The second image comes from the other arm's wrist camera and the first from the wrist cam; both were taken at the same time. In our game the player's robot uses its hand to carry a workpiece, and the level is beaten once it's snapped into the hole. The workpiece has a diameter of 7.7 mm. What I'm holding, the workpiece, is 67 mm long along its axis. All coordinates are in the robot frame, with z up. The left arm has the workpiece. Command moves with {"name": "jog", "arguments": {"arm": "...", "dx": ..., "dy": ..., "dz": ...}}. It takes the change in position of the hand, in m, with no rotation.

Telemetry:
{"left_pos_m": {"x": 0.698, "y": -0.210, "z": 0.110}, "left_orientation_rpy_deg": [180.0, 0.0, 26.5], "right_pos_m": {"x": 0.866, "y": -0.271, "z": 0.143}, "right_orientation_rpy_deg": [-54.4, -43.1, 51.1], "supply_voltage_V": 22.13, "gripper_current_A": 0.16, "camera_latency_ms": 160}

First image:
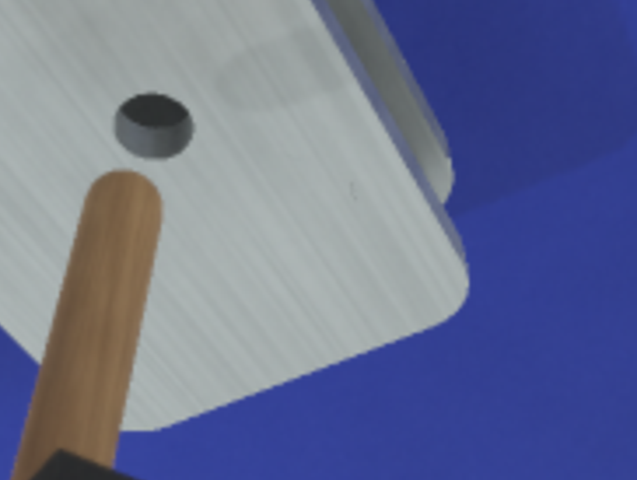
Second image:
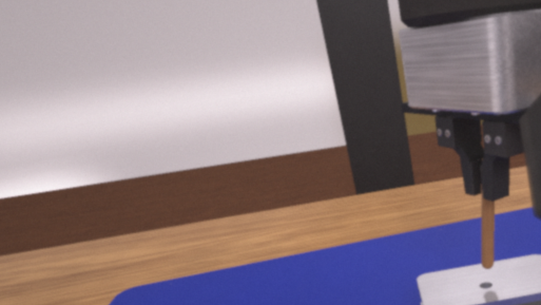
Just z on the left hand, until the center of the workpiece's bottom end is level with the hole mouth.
{"name": "jog", "arguments": {"arm": "left", "dx": 0.000, "dy": 0.000, "dz": -0.011}}
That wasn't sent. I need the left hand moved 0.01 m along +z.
{"name": "jog", "arguments": {"arm": "left", "dx": 0.000, "dy": 0.000, "dz": 0.010}}
